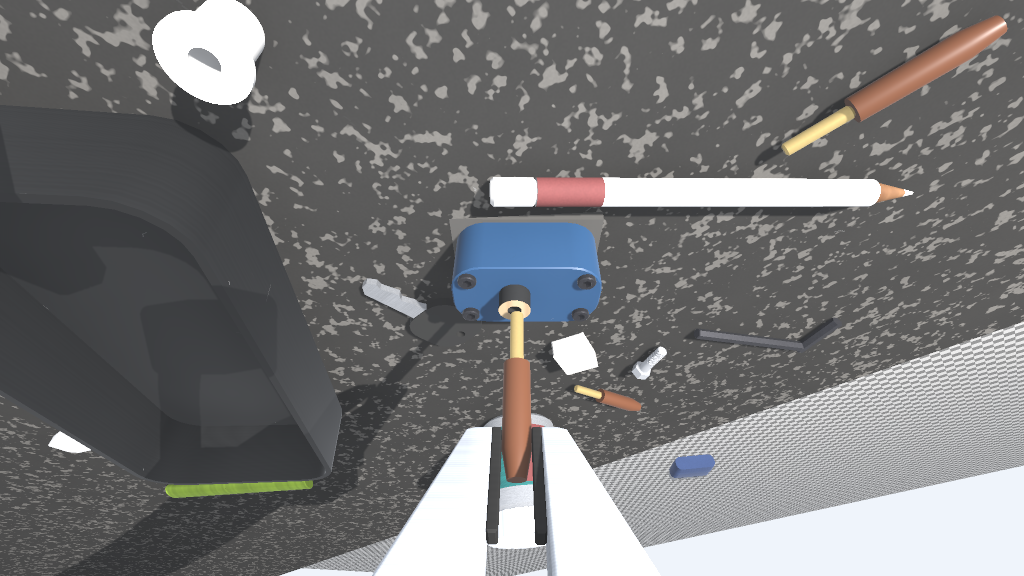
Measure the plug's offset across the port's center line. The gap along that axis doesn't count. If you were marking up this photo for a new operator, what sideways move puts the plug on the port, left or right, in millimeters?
Left, 1 mm
